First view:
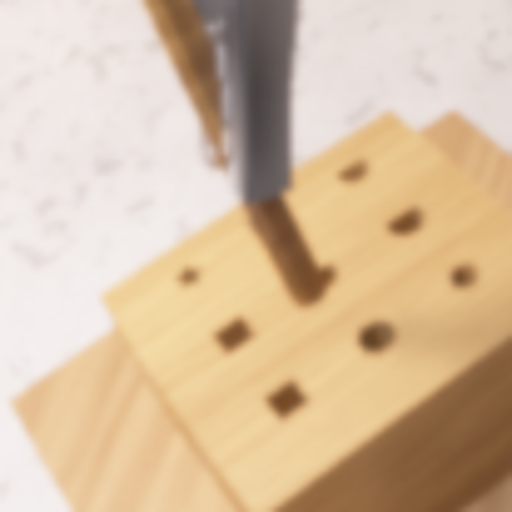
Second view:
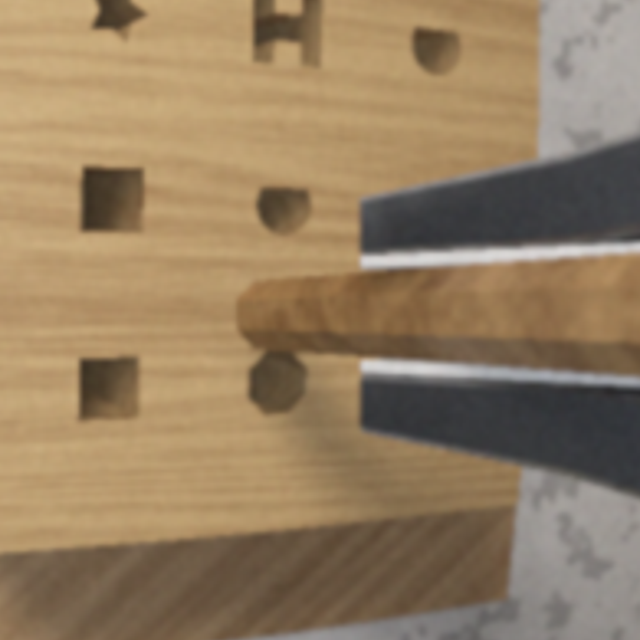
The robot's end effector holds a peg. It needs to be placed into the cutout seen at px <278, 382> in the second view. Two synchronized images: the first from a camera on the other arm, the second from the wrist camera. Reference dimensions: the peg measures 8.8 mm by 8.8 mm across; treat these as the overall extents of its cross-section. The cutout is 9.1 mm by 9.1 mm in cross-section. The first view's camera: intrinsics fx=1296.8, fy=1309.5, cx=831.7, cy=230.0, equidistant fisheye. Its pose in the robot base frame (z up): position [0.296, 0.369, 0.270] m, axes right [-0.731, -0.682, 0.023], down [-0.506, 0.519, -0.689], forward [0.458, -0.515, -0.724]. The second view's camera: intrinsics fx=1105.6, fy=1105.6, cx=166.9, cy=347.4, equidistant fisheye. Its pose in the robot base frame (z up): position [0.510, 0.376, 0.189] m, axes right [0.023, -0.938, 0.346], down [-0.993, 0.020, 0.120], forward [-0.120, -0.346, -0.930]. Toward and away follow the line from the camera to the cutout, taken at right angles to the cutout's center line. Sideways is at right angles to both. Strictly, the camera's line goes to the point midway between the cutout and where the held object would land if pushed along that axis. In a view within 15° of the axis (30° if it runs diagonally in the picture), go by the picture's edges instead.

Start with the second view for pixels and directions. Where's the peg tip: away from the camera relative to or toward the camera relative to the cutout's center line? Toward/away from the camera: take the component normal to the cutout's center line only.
Toward

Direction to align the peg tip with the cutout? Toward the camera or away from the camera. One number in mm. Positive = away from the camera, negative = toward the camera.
10.6

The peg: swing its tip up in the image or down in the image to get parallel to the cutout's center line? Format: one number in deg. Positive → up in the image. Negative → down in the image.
4

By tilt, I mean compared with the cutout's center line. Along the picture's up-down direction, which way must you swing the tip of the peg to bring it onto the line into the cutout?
Upward

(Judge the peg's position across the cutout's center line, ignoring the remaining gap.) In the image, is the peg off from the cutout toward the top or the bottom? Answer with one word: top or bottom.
top

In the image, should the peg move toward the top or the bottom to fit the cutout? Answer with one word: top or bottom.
bottom

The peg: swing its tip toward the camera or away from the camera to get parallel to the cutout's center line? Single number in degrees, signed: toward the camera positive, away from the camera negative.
5

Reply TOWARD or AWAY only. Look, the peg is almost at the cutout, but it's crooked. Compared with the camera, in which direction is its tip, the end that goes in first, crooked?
AWAY

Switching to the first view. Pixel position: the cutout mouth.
x=377, y=336

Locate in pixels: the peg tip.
x=310, y=294

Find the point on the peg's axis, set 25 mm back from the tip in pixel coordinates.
x=268, y=213

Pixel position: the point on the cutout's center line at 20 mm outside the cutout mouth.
x=355, y=276

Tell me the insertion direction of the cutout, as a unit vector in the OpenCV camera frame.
[-0.02, 0.69, 0.72]

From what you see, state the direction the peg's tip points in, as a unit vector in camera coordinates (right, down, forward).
[0.09, 0.70, 0.71]

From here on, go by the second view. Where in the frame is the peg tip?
x=266, y=314

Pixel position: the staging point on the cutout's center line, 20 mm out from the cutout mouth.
x=347, y=406

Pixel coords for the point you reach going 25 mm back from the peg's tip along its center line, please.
x=352, y=314

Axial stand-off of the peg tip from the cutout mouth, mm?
12.0 mm

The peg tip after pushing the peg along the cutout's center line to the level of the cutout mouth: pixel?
x=229, y=306

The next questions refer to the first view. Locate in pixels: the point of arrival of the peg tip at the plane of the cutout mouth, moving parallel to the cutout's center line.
x=324, y=328

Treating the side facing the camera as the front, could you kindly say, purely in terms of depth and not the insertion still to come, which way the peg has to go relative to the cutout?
Toward the front
